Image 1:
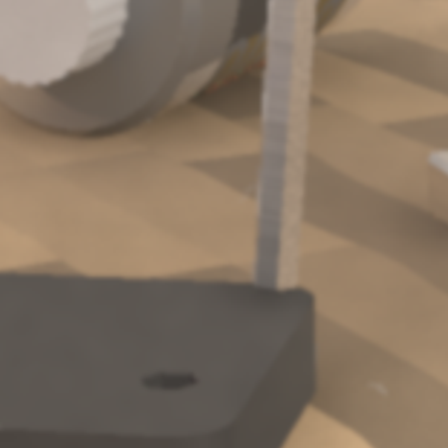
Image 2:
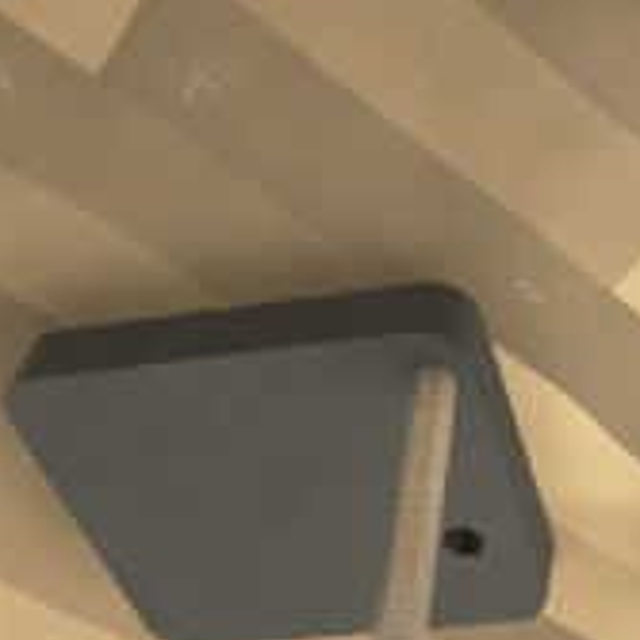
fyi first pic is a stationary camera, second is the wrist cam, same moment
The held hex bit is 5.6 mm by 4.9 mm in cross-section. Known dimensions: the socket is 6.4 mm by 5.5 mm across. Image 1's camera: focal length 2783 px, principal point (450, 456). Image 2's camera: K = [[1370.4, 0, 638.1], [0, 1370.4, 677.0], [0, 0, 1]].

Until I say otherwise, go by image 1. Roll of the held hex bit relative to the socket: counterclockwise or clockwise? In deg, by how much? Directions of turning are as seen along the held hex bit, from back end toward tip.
Hard to tell from this view: somewhere between 23 degrees clockwise and 5 degrees counterclockwise. A closer look or another angle would help.

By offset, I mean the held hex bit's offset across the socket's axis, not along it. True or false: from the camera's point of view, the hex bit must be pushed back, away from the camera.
False

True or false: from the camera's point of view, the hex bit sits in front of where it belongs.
False

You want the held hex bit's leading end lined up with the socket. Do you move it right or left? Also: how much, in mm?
left, 12.0 mm

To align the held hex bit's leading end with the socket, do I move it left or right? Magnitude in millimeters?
left, 12.0 mm

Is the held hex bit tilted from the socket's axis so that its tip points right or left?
left
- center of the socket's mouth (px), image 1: (169, 380)
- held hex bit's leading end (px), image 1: (274, 285)
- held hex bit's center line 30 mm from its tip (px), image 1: (290, 30)
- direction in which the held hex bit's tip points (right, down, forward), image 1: [-0.08, 0.93, 0.36]
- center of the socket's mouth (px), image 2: (463, 543)
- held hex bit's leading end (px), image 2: (434, 381)
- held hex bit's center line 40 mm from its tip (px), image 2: (404, 602)
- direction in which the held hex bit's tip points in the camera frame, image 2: [-0.02, -0.74, 0.67]
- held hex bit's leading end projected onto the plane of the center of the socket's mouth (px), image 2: (437, 373)
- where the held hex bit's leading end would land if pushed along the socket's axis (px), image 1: (274, 300)

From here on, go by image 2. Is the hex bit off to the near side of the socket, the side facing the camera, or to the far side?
near
